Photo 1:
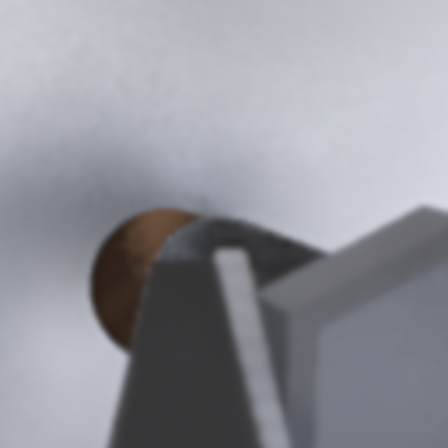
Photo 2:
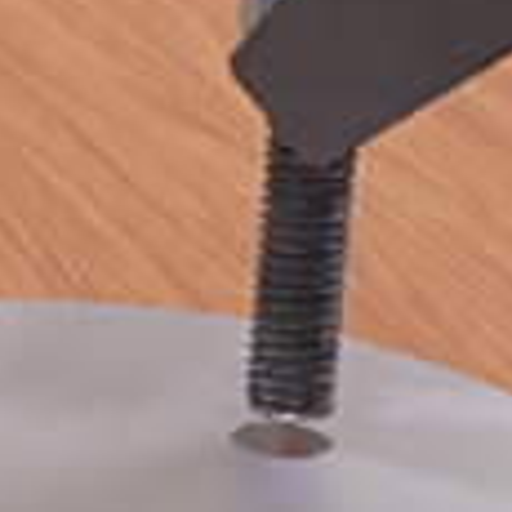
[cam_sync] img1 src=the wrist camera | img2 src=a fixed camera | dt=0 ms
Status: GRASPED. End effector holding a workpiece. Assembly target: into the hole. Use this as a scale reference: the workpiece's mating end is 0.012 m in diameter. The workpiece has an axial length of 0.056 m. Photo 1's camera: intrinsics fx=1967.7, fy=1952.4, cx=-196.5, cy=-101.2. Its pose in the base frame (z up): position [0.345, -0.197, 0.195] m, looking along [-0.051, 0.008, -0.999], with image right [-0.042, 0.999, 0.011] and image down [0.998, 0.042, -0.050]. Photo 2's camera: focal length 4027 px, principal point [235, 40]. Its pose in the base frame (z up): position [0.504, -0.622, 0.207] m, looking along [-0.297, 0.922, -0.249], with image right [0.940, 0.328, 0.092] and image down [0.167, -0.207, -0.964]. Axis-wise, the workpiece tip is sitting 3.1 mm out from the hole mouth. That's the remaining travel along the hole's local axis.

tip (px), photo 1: [220, 288]
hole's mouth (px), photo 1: [167, 287]
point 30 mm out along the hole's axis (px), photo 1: [256, 353]
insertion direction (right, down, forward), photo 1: [-0.01, 0.05, 1.00]
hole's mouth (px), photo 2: [282, 440]
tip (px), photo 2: [289, 407]
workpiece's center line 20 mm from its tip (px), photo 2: [302, 256]
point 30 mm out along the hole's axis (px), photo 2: [305, 212]
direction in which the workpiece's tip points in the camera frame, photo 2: [-0.08, 0.97, 0.23]
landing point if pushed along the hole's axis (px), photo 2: [287, 430]
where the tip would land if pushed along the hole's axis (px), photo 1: [211, 282]

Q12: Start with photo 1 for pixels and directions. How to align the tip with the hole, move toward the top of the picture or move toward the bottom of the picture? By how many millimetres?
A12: 0.4 mm down

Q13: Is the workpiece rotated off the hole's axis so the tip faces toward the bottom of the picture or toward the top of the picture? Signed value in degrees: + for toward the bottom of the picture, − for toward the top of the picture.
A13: 1

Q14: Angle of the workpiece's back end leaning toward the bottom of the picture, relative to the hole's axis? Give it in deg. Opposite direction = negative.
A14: -1

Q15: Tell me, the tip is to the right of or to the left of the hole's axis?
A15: right

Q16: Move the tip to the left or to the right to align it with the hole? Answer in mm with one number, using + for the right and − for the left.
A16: -3.6

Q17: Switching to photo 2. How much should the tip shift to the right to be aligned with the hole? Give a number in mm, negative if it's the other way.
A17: -0.5

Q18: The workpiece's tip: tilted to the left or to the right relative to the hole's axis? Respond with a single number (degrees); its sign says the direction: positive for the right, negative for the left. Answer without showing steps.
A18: 1
